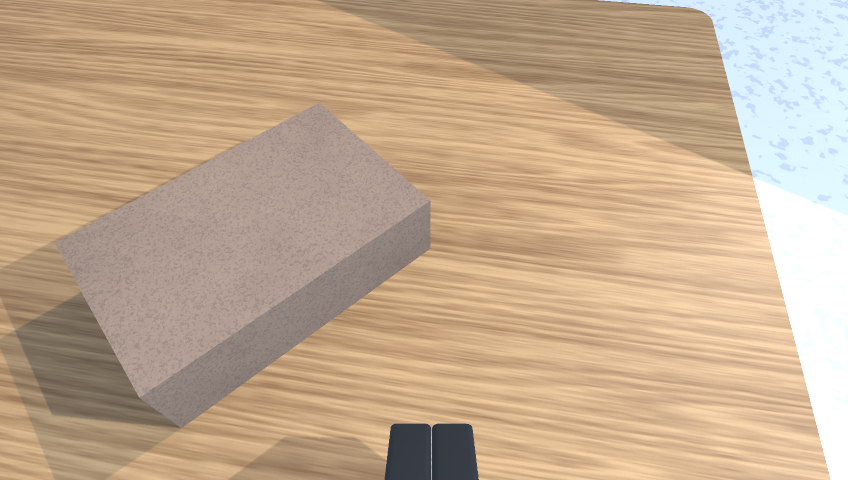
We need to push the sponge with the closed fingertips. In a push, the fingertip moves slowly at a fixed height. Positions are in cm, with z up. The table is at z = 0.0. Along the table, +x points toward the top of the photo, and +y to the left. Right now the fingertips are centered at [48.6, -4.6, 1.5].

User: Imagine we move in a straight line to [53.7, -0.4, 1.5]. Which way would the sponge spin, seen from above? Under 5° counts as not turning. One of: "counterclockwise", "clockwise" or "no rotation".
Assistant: no rotation
